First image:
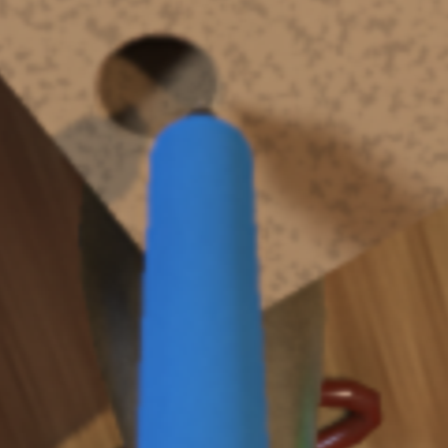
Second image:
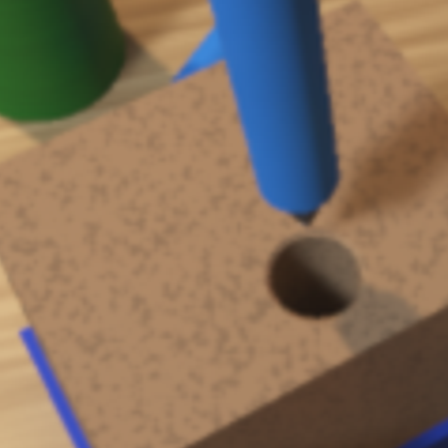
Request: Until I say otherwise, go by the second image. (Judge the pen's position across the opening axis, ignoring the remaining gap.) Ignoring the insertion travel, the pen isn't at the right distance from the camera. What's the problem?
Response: It's too far from the camera.

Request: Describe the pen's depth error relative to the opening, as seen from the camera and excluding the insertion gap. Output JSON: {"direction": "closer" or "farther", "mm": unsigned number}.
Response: {"direction": "farther", "mm": 3.9}

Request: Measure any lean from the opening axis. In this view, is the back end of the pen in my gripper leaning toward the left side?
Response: Yes

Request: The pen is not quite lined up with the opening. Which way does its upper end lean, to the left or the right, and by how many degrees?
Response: To the left, 5.5°

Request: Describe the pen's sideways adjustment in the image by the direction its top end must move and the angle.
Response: Right, 5.5°

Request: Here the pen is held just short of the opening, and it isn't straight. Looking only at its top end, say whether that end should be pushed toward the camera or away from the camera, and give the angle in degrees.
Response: Away from the camera, 3.4°

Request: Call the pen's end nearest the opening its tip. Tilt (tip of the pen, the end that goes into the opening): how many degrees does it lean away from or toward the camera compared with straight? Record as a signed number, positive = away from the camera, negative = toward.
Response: 3.4°

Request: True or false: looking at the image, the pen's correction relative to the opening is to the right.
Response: True

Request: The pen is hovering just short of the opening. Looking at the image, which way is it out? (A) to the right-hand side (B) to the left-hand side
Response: B

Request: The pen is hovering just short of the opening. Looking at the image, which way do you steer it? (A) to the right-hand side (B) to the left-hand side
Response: A
